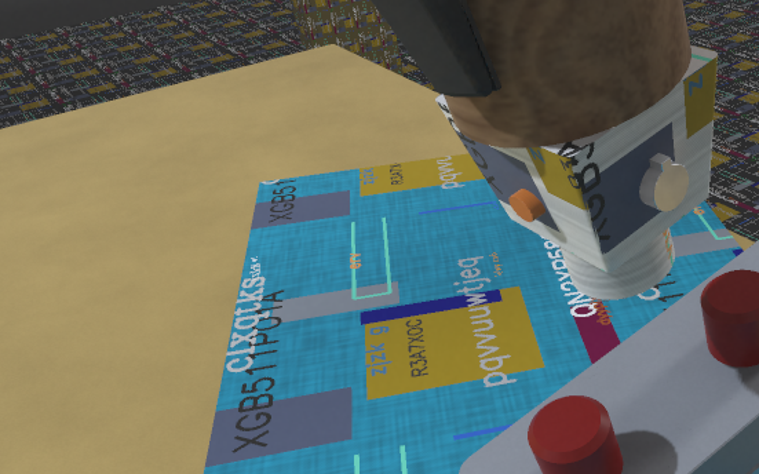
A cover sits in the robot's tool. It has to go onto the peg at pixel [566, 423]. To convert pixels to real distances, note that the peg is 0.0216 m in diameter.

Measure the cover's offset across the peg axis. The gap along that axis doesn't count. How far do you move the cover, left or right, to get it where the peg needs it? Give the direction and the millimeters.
24.9 mm left

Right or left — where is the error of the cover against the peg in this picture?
Right

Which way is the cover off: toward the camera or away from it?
Away from the camera, 20.2 mm.

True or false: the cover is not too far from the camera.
False

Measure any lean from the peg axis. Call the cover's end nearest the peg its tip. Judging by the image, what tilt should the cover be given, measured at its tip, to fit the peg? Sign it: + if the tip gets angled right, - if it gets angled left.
-2°

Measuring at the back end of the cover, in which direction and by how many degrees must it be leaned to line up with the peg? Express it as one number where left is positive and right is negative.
-2°
